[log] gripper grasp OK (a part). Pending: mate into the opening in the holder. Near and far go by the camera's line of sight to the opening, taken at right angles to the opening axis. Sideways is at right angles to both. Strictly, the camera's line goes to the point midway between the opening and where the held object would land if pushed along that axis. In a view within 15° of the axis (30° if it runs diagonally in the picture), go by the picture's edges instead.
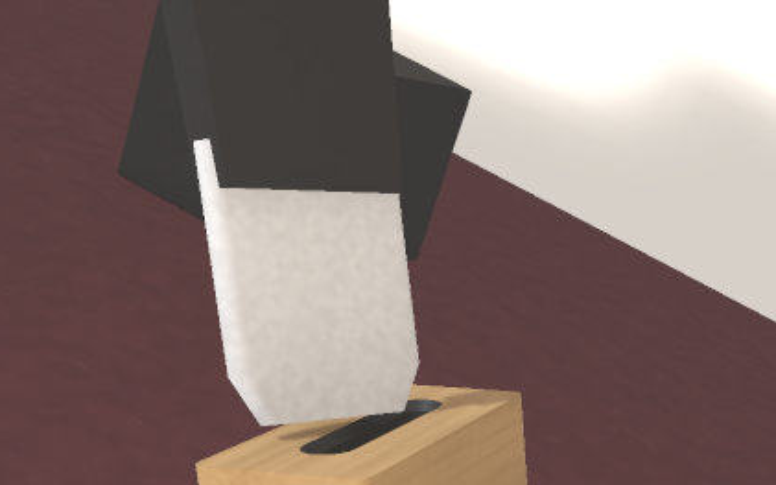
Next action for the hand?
Swing the part's rear end 11.5° towards the camera, pivoting on its tip. Turn it 29.1° counterclockwise, as seen from its rear end. Shift the part 2.6 mm right. Then push it straight in.
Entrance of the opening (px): [375, 425]
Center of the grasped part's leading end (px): [335, 418]
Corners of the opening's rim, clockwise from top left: [305, 449], [407, 401], [436, 403], [337, 452]
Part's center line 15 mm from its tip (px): [305, 198]
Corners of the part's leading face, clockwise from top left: [258, 425], [394, 411], [406, 411], [269, 425]
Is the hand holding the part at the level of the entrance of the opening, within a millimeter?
Yes
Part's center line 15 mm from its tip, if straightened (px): [308, 198]
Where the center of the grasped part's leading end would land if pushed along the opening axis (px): [336, 427]
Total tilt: 11.5°
